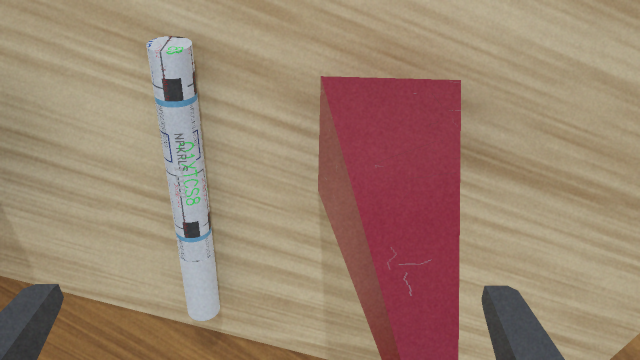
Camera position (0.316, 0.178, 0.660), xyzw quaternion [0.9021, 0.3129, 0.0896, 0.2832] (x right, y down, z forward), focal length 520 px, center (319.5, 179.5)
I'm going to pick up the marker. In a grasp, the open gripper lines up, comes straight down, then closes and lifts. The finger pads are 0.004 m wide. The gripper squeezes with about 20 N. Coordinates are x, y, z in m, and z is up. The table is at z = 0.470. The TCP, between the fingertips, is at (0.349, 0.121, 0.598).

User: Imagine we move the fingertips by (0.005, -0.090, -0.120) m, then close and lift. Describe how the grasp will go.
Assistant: It's held firmly, and lifts cleanly.

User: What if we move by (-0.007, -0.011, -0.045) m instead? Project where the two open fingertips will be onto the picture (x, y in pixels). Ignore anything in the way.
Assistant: (93, 165) and (384, 165)

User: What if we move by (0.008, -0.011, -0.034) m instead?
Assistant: (133, 226) and (433, 226)

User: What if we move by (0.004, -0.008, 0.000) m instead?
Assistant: (67, 324) and (466, 326)
